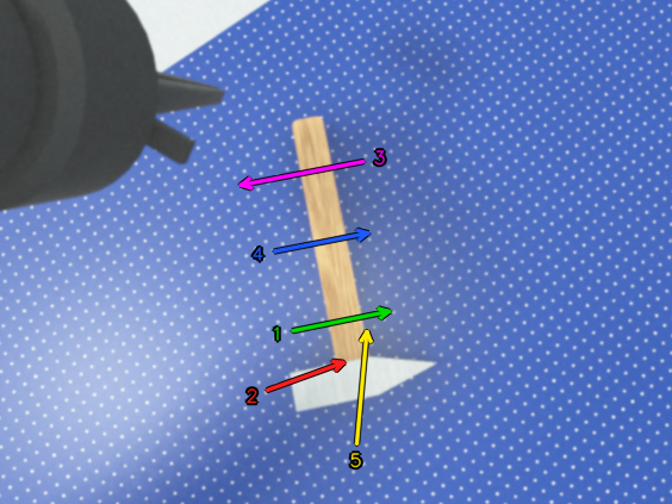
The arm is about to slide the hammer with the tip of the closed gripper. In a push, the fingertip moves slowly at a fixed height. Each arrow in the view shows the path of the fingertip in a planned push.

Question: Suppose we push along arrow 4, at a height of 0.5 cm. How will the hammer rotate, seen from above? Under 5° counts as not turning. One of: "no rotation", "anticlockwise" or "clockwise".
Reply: clockwise
